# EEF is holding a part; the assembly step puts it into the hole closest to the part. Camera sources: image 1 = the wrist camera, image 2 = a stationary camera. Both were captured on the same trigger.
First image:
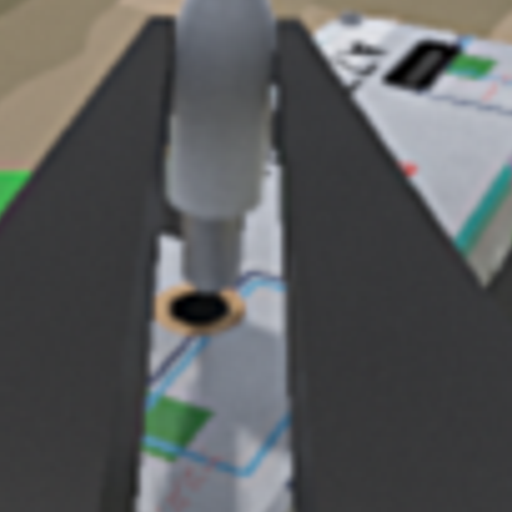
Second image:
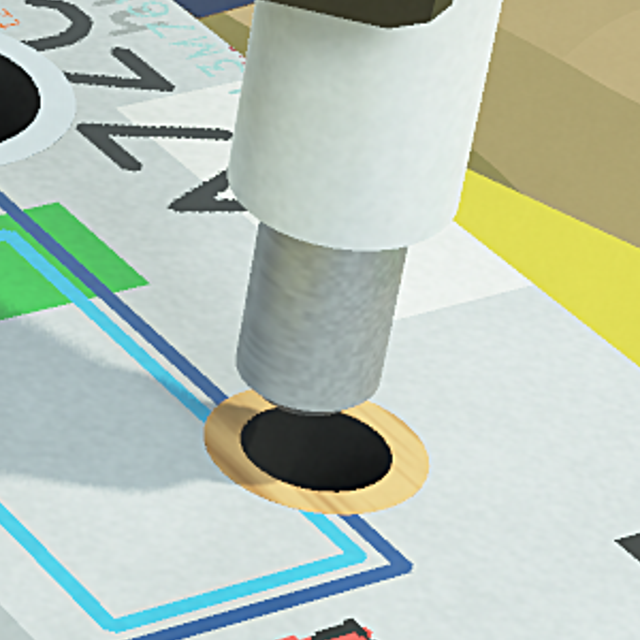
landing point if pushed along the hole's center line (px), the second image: (290, 455)
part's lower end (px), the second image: (304, 385)
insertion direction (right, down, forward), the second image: [-0.07, 0.81, 0.58]
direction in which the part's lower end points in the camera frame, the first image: [-0.05, 0.90, 0.43]
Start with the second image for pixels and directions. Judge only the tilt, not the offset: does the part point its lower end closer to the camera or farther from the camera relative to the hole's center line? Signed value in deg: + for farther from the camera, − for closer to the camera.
+3
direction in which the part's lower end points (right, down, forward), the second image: [-0.04, 0.78, 0.62]
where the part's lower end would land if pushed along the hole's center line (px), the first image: (210, 312)
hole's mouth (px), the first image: (199, 308)
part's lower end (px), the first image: (210, 282)
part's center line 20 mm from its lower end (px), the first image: (218, 155)
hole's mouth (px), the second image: (316, 448)
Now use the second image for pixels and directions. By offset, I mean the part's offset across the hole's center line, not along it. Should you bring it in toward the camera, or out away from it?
Out away from it
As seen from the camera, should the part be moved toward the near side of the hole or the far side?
far
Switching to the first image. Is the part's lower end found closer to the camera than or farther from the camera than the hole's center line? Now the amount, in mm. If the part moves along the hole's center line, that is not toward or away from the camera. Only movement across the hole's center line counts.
0.9 mm closer
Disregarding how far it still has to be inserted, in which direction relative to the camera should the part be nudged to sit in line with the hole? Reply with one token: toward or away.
away
